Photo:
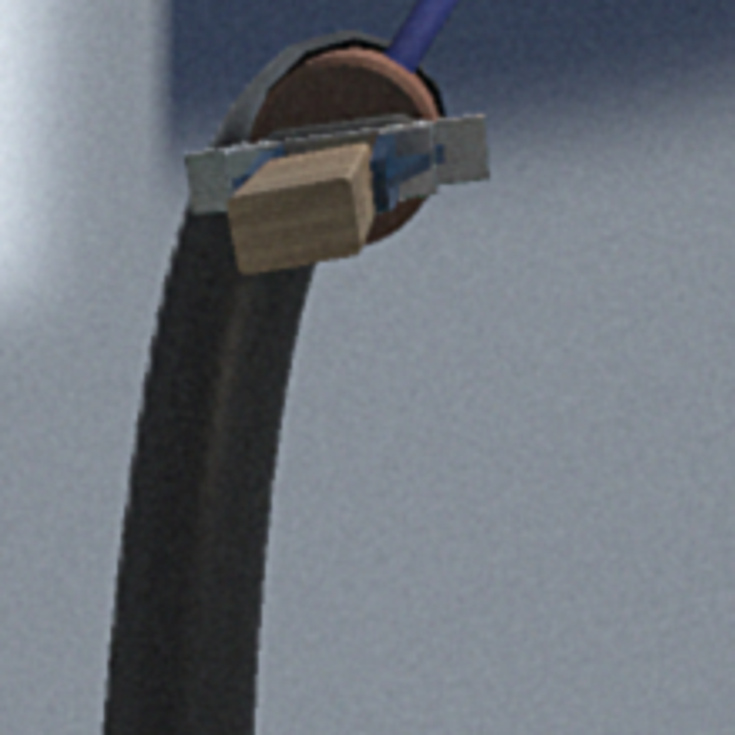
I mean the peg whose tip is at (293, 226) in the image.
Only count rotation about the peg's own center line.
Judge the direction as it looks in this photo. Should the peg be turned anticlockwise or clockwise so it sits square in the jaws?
clockwise
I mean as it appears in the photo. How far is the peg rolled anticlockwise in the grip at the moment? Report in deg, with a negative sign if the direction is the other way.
3
